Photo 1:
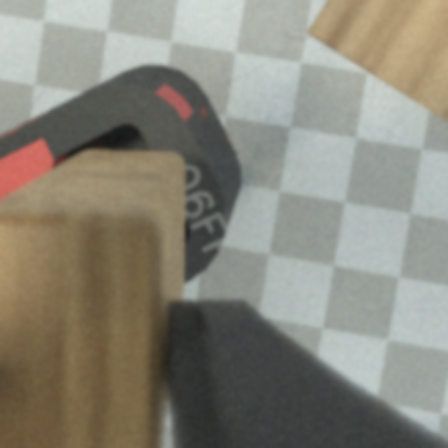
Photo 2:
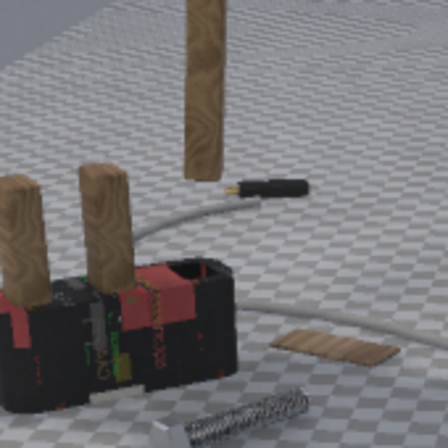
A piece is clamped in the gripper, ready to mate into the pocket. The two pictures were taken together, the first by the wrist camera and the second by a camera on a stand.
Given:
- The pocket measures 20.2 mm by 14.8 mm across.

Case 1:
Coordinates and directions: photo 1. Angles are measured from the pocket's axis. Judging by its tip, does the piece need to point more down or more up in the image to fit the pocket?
up
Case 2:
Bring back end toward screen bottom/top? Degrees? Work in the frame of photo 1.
Toward screen bottom, 5°
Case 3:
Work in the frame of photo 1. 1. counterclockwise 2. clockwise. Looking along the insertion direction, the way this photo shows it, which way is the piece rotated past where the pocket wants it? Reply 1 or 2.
2
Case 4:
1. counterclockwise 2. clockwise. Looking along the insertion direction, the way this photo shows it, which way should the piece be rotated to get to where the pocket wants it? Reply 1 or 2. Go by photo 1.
1
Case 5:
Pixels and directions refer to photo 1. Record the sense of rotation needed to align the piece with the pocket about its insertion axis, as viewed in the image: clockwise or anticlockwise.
anticlockwise
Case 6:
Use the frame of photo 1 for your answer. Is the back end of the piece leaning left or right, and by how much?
Right, 4°
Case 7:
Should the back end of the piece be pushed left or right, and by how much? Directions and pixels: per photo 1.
Left, 4°
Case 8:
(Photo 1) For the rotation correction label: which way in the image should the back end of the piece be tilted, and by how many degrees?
Left, 4°
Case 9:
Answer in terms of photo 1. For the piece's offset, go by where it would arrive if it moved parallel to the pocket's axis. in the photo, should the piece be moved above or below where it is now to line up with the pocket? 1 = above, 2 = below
2
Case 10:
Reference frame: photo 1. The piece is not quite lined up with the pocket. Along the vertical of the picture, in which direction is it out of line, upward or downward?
Upward
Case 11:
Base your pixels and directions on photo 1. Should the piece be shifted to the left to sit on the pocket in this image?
Yes
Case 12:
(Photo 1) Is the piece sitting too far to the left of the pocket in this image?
No
